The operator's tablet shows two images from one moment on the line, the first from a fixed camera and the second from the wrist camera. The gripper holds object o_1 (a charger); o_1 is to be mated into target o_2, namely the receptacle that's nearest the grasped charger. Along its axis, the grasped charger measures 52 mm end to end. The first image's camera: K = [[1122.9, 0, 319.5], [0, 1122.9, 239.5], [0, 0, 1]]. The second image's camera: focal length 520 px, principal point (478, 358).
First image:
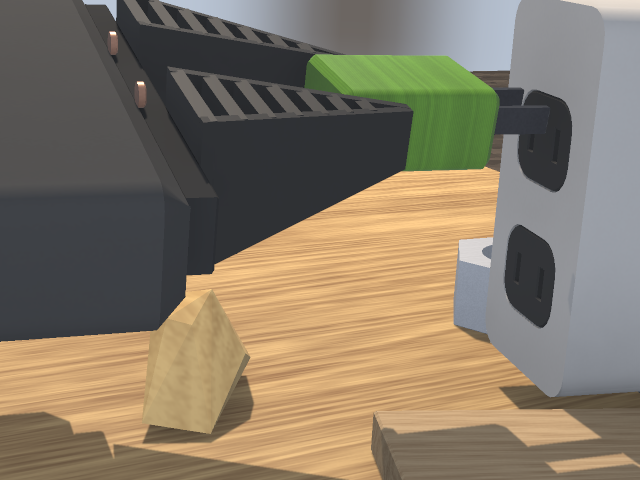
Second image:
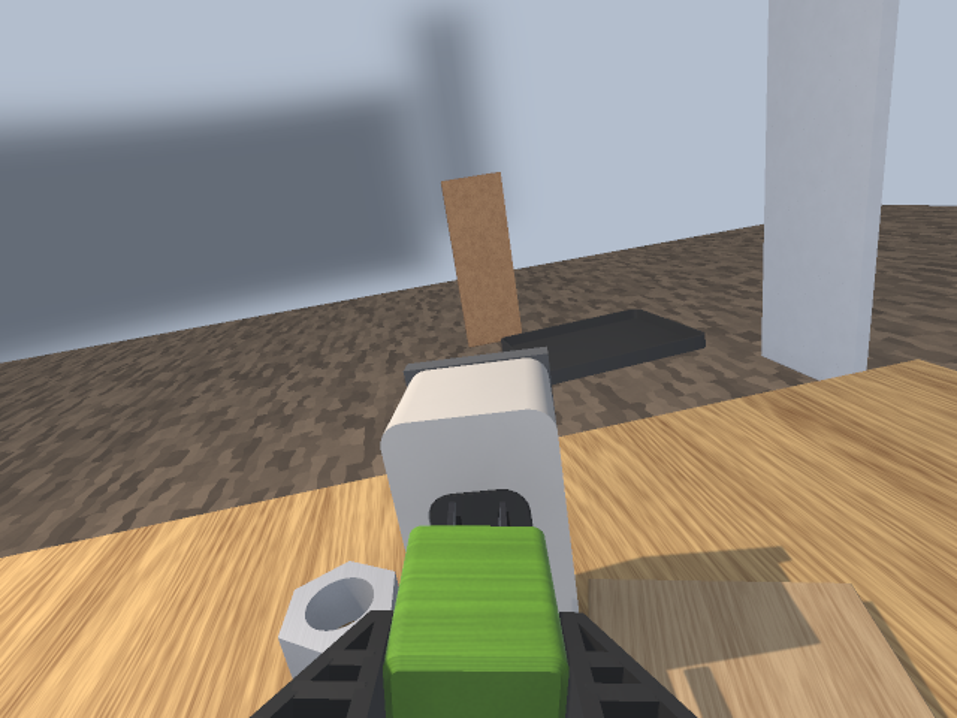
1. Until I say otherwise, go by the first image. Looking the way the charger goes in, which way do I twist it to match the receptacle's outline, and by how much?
Counterclockwise, 9°
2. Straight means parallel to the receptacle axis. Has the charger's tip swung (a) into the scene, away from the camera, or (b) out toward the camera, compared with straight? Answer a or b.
a
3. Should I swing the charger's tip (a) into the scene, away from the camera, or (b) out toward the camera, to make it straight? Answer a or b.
b
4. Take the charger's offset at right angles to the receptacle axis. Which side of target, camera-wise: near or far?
Near.
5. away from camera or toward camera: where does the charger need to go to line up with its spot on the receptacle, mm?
away from camera, 1.5 mm
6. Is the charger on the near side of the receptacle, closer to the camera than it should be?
Yes
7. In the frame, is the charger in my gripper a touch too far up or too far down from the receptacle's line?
up
